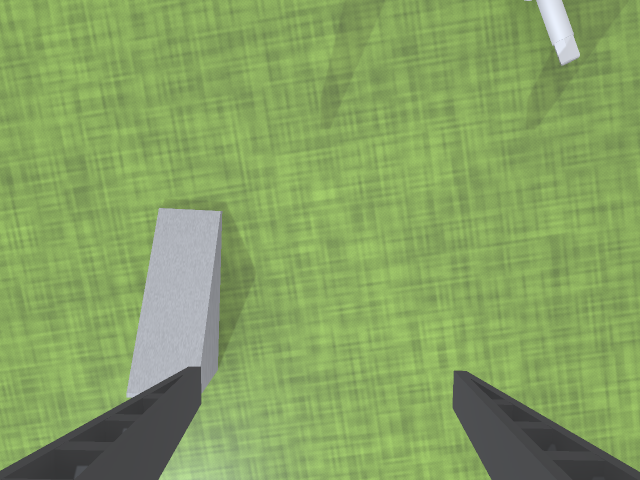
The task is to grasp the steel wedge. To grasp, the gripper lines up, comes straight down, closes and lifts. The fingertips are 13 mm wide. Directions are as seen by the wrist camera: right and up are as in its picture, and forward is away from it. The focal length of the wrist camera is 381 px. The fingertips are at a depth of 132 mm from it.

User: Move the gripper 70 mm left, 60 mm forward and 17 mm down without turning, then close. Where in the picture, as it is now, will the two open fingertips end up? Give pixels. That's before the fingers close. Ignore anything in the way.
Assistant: (99, 374) and (271, 377)

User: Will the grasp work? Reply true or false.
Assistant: true

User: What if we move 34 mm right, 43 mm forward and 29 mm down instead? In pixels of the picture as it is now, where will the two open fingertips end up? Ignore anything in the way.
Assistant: (303, 413) and (493, 416)

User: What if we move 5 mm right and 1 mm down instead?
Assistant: (215, 387) and (467, 392)

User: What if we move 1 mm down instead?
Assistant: (202, 386) and (454, 390)
